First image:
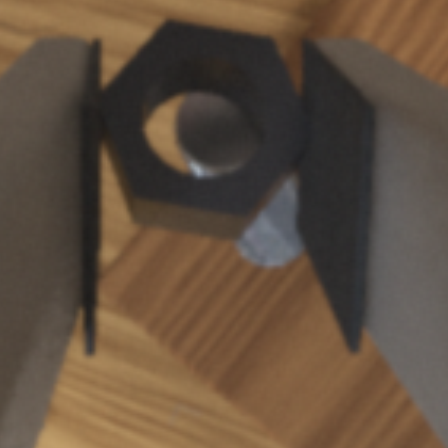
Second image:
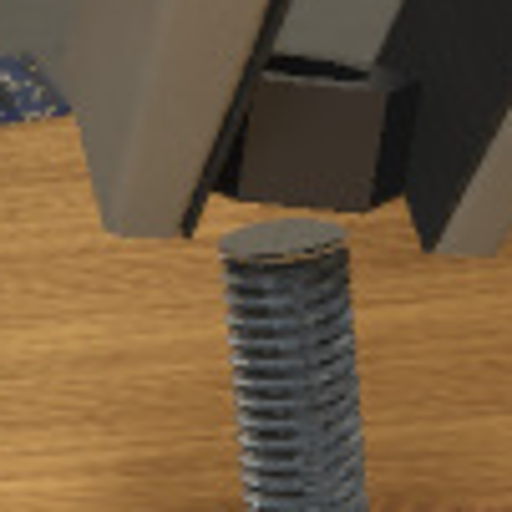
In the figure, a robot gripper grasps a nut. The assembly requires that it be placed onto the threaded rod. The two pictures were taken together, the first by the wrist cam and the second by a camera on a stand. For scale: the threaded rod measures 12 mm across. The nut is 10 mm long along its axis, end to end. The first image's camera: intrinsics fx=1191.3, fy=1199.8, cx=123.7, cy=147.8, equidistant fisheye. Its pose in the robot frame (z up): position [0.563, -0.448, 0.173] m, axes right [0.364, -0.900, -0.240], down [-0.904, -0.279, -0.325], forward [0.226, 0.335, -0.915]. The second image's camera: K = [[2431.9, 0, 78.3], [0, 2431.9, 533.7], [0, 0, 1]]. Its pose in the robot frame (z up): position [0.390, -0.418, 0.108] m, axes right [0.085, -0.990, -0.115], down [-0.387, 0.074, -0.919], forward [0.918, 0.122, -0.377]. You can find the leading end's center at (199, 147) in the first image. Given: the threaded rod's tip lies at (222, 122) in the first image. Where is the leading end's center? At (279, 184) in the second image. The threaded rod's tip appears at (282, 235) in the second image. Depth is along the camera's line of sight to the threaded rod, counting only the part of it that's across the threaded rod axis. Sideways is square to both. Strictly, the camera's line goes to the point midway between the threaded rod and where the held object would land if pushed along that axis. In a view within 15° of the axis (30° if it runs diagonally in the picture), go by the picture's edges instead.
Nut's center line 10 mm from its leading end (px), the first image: (205, 115)
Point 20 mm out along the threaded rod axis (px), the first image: (189, 50)
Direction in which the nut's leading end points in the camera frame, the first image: [0.00, 0.31, 0.95]
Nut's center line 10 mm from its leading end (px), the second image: (297, 68)
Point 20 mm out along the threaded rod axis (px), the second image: (262, 10)
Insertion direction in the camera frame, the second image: [0.11, 0.92, 0.38]
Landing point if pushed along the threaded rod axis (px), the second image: (285, 252)
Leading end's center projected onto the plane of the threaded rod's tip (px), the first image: (209, 165)
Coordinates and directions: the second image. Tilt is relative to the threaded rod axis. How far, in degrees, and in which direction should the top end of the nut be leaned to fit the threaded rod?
13° to the left
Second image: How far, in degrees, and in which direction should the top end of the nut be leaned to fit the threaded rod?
13° to the left
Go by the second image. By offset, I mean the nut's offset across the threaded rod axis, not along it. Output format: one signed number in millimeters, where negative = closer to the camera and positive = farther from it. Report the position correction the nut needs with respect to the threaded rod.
5.3
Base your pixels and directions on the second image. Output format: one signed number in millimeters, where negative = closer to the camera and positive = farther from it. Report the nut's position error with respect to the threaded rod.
-5.3
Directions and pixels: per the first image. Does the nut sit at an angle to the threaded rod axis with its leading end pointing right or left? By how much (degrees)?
12 deg left
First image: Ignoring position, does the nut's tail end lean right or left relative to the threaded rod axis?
Right
